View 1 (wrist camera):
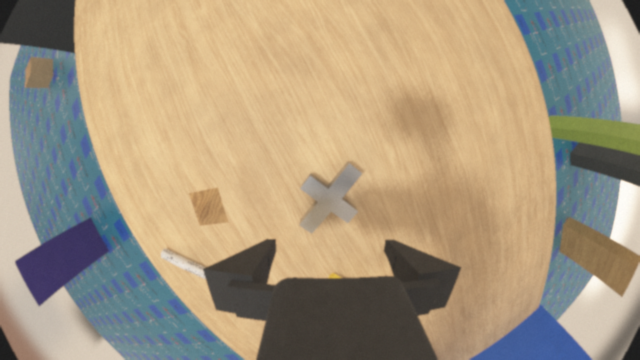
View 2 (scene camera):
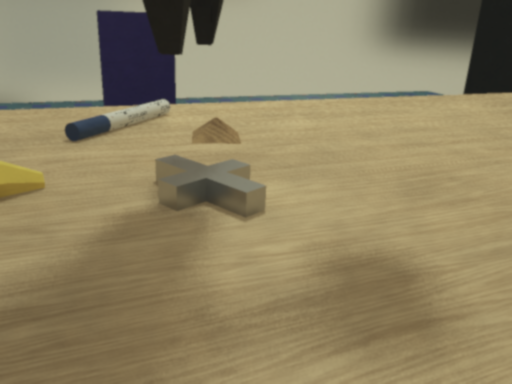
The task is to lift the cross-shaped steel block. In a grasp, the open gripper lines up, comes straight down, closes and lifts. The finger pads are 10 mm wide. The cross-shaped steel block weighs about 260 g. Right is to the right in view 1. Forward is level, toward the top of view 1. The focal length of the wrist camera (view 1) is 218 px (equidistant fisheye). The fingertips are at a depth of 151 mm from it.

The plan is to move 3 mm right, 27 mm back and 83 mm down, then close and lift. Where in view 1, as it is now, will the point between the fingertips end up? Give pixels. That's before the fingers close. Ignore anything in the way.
(329, 229)

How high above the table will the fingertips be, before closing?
5 mm

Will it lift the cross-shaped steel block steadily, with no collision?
No
